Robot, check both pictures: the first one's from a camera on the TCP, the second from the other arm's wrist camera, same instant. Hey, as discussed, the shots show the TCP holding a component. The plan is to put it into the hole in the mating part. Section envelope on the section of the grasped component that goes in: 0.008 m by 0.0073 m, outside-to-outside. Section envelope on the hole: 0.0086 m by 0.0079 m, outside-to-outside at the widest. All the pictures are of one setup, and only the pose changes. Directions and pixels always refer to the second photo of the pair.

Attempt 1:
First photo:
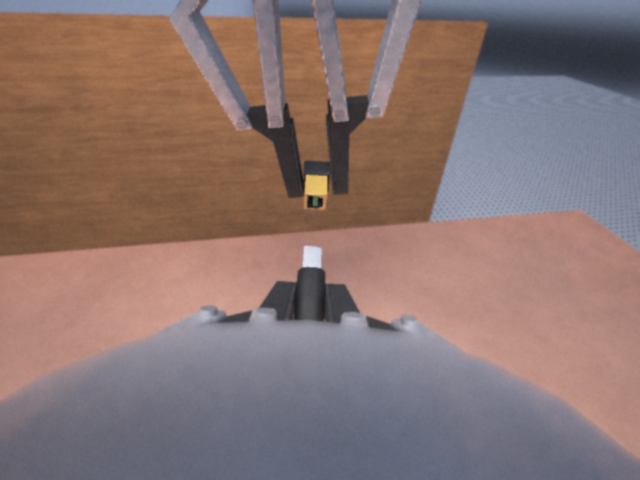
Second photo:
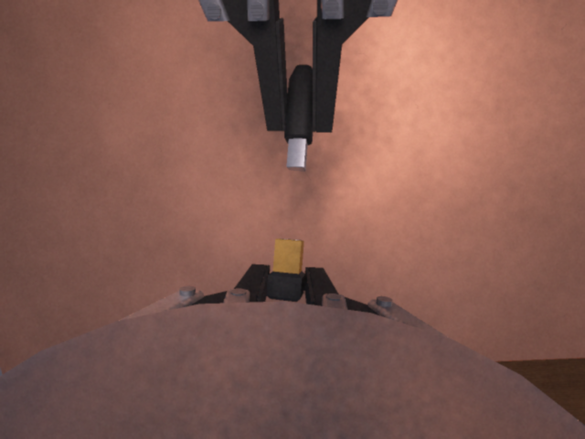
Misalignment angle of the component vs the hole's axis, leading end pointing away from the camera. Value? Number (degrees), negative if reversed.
0.0
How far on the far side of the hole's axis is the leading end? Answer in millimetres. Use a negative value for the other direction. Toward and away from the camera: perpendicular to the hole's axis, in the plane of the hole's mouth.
0.0
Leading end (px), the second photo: (296, 169)
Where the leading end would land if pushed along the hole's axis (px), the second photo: (290, 239)
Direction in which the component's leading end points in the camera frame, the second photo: [-0.08, 1.00, -0.05]

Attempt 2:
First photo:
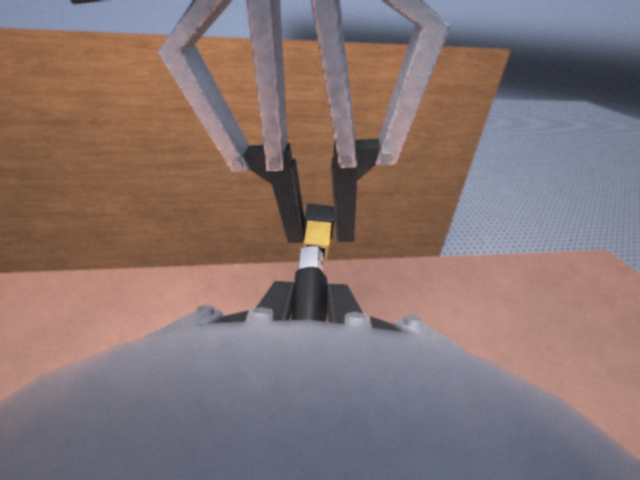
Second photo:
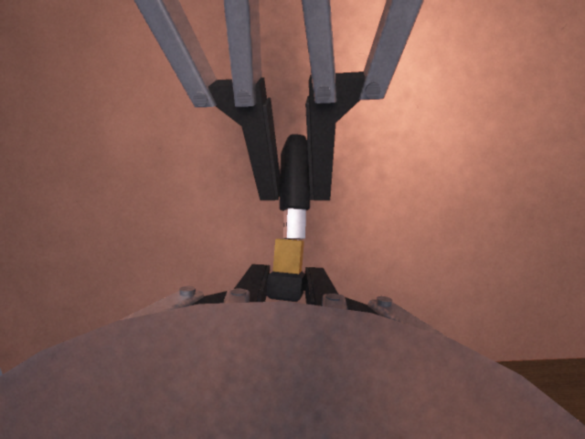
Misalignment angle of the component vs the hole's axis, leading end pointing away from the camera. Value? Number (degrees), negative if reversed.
-2.8
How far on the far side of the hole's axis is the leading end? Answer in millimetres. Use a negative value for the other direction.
-1.0
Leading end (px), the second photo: (293, 238)
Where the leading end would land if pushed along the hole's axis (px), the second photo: (293, 239)
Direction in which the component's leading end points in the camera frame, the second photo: [-0.03, 0.99, -0.10]

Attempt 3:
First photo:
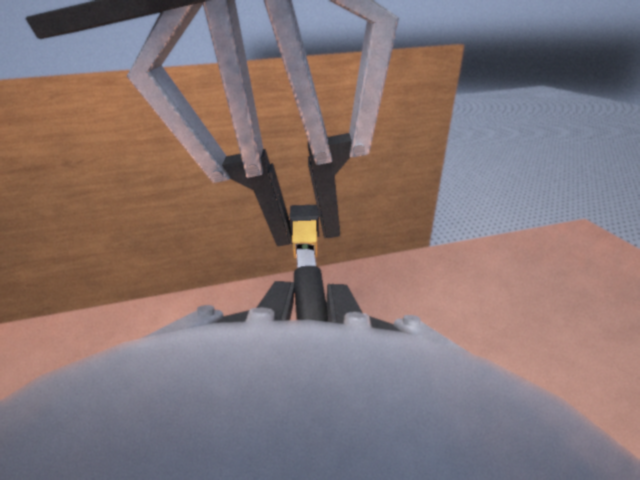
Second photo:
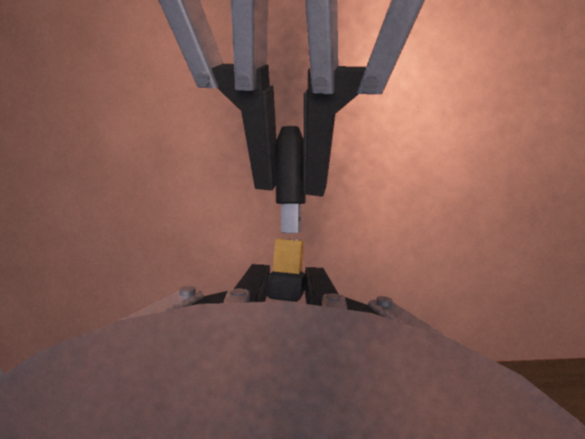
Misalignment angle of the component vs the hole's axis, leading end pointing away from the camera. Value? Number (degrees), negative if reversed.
4.1
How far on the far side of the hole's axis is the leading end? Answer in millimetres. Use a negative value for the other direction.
0.0
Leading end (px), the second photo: (291, 232)
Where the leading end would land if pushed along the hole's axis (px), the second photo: (290, 239)
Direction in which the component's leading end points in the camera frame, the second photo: [0.00, 1.00, 0.02]
